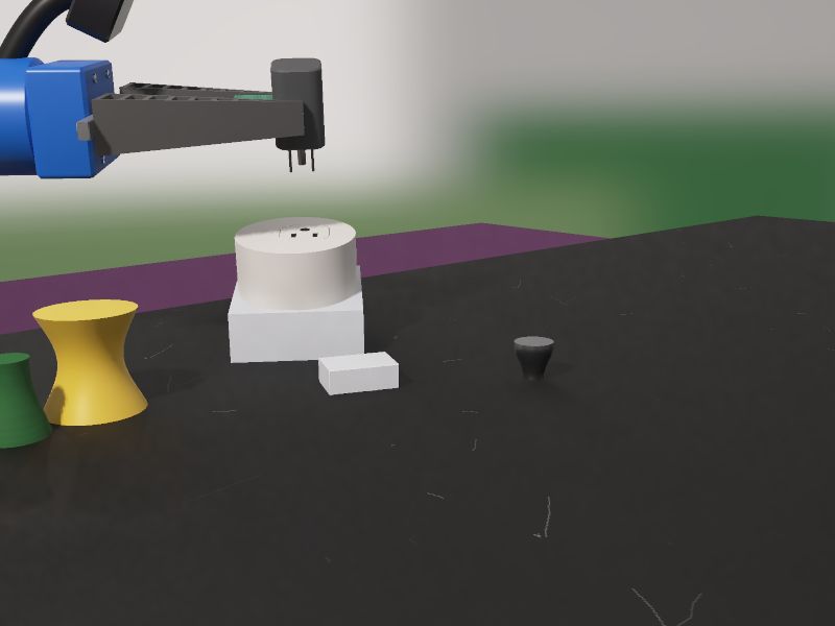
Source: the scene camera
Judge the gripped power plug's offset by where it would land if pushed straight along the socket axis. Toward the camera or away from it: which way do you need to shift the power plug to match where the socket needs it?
Away
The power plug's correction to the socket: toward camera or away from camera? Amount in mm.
Away from camera, 4.3 mm.
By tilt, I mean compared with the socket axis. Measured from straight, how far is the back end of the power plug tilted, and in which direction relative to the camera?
5.1°, toward the camera
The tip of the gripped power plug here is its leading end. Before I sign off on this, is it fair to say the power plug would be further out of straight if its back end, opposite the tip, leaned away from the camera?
No
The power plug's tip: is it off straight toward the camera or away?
Away, by 5.1°.
